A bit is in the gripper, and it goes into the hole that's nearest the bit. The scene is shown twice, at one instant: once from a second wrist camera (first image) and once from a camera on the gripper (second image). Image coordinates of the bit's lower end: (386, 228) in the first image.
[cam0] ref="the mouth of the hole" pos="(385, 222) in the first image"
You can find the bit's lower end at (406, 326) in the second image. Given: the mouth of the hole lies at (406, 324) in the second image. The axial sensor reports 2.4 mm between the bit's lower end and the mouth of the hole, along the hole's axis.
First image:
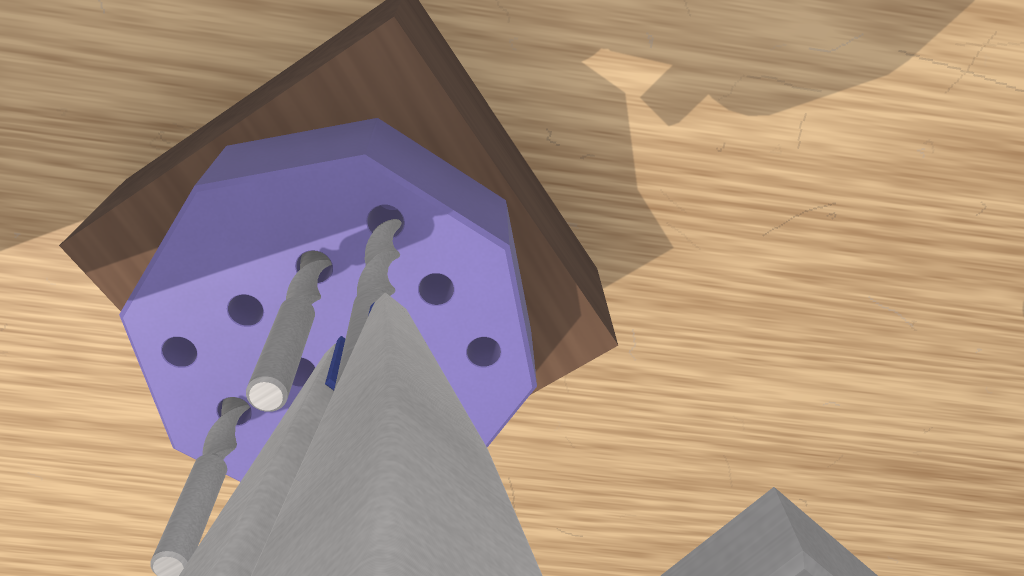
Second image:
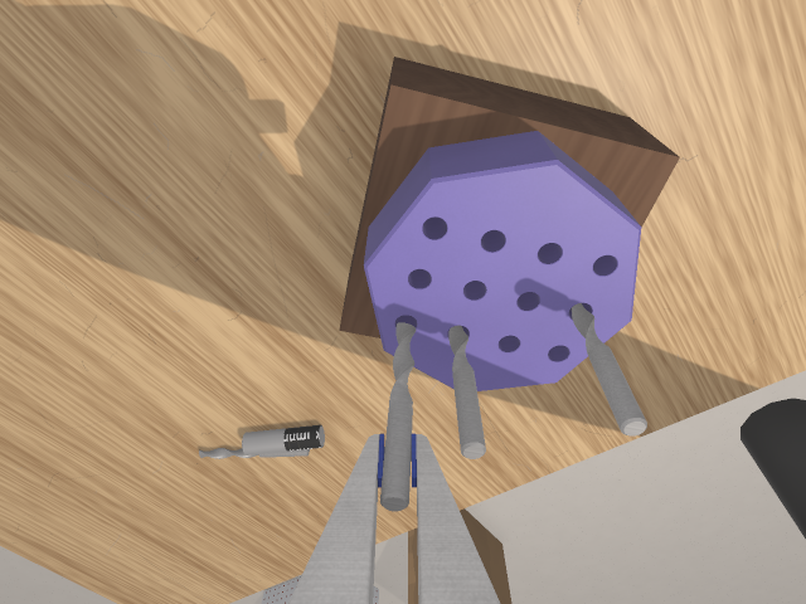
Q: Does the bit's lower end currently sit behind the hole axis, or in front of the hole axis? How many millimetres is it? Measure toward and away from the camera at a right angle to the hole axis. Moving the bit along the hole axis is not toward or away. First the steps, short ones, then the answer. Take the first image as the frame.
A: The first image: leading end at (386, 228), hole at (385, 222)
The second image: leading end at (406, 326), hole at (406, 324)
Let g be the gap along the axis, d the offset away from the first image's camera, and s the offset to the right in the first image
s ≈ 0.6 mm
In the first image it looks 1.3 mm out along the axis: 0.38 g + 0.93 d = 1.3
In the second image it looks 0.9 mm out along the axis: 0.6 g - 0.39 d - 0.7 s = 0.9
Solving: g = 2.5 mm, d = 0.4 mm
=> 0.4 mm behind
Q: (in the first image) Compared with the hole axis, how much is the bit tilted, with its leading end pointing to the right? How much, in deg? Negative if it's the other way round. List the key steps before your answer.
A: Leading end at (386, 228)
30 mm back along its center line: (377, 283)
If it were straight, that would be at (373, 288)
The difference has a component of 2.9 px to the right
At about 5.32 px/mm, that's 2.9 / 5.32 = 0.5 mm
Its rear end leans asin(0.5 / 30) = 1° that way, so its leading end points to the left
=> -1
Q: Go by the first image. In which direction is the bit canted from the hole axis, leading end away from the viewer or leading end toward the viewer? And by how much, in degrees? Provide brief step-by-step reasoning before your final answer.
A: If it were straight, the bit would be seen about 23° from end-on
It's seen about 21° from end-on
Its rear end leans 23 - 21 = 2° toward the viewer, so its leading end points away from the viewer
=> 2 deg away
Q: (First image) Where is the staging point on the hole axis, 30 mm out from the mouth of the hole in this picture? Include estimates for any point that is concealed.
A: (372, 280)
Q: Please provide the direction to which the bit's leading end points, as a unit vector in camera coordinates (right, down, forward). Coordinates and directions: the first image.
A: [-0.06, -0.40, 0.91]
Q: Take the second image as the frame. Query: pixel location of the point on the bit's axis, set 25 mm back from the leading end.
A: (403, 374)
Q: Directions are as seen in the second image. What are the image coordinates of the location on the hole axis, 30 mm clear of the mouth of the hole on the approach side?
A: (406, 381)
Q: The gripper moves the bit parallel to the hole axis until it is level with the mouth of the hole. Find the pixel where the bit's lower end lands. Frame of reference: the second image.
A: (406, 322)
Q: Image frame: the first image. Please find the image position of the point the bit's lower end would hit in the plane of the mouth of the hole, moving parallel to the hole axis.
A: (387, 224)
